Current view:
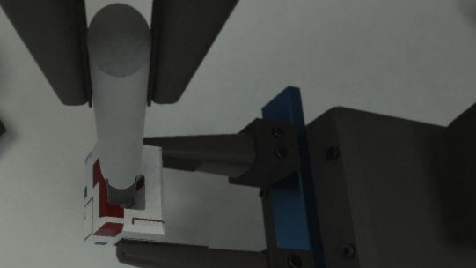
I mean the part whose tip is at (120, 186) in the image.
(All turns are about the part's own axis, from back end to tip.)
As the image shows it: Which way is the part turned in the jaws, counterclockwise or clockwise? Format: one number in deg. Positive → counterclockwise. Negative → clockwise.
3
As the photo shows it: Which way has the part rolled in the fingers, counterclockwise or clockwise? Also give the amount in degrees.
3° counterclockwise
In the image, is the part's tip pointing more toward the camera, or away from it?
away
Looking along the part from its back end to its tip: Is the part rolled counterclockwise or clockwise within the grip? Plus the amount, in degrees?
3° counterclockwise
